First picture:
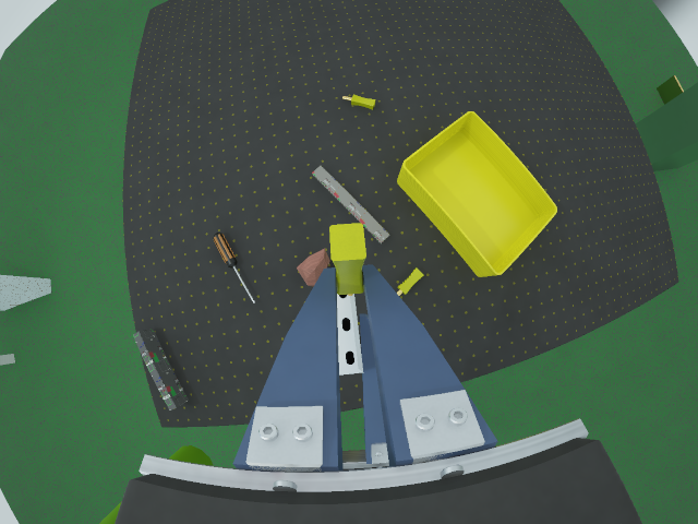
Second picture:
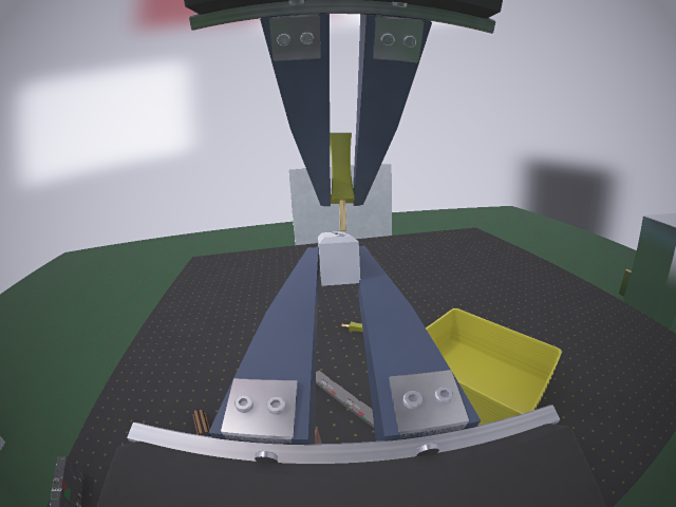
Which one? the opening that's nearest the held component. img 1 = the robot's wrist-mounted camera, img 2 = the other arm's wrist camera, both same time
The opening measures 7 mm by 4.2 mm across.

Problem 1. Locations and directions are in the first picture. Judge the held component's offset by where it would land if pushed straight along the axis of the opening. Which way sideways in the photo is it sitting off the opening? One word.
right
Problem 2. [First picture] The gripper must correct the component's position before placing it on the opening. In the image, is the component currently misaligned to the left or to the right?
To the right
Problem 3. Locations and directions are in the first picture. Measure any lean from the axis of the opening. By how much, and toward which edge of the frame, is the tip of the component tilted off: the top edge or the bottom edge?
7° toward the bottom edge
